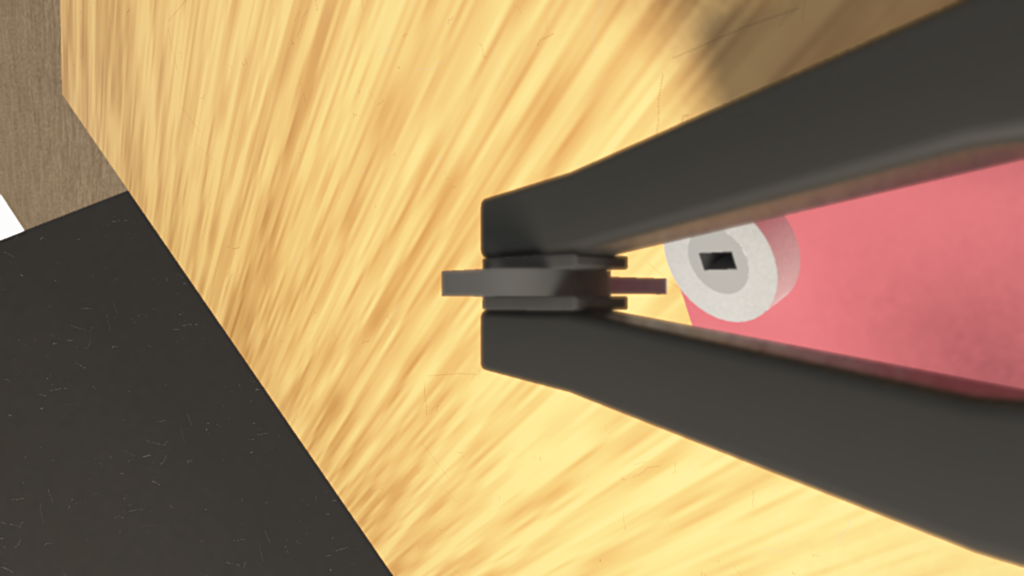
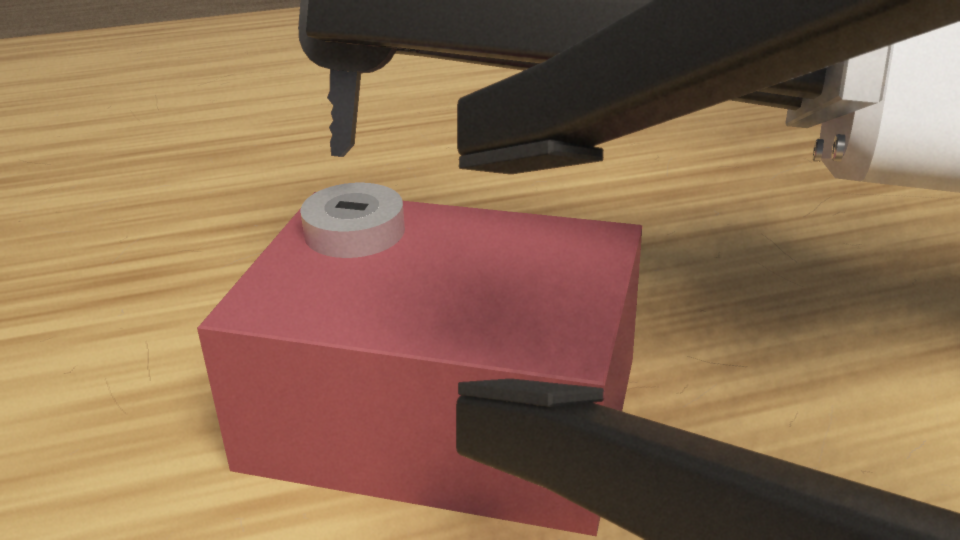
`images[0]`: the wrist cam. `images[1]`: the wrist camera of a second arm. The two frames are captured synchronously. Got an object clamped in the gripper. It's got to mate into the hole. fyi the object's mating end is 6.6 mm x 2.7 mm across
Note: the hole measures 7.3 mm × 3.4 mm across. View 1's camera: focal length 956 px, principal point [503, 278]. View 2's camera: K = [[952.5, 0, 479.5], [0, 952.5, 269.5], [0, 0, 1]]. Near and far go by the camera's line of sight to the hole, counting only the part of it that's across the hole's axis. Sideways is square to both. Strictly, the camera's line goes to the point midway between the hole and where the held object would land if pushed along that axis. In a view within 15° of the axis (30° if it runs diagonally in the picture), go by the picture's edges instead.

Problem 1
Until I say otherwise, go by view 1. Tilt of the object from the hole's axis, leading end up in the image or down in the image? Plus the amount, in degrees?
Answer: 22° down

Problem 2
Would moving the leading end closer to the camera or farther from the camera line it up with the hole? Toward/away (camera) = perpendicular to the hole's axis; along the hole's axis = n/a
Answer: closer

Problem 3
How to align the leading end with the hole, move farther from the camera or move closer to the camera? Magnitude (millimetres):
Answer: 1.9 mm closer

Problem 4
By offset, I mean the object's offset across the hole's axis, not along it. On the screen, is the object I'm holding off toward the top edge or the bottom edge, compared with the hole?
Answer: top

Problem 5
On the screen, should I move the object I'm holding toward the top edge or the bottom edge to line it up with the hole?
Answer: bottom
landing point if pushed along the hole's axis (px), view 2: [343, 203]

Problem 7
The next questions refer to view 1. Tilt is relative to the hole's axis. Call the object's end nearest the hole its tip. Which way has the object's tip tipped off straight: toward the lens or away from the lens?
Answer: Away from the lens, by 13°.

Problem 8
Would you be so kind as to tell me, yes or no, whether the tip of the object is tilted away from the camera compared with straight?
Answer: Yes
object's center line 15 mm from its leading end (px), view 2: [343, 89]
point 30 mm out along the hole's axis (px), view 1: [603, 339]
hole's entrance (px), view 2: [351, 205]
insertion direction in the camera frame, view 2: [0.03, 0.84, 0.54]
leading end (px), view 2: [337, 156]
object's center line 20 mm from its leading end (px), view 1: [576, 285]
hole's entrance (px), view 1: [717, 260]
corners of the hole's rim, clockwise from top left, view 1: [698, 252], [732, 251], [737, 269], [704, 270]
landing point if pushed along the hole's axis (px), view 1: [705, 257]
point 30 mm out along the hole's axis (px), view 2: [337, 82]
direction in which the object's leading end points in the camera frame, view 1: [0.77, 0.02, 0.63]
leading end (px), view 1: [662, 286]
